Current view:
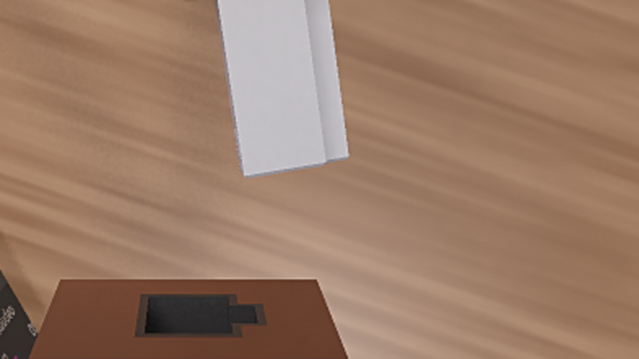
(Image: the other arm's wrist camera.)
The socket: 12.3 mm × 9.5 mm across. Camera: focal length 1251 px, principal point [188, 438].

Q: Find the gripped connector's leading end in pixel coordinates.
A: [281, 169]

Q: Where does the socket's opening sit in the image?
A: [188, 314]

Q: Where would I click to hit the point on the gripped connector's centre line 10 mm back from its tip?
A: [263, 47]

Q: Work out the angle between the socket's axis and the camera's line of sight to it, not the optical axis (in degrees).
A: 74.7°

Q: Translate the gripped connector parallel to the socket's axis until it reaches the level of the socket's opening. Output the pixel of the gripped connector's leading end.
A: [277, 307]

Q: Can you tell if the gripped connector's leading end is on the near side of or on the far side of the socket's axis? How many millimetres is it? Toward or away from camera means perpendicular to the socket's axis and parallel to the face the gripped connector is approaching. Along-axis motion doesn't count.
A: far side, 2.6 mm

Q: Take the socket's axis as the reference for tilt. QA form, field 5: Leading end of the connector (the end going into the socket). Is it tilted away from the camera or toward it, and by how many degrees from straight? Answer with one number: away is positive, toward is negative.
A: -6.2°

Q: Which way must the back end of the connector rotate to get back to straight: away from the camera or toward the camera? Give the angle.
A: Toward the camera, 6.2°

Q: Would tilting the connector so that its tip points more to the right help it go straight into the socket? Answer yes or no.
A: no

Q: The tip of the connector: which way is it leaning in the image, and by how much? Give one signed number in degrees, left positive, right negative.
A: -9.7°
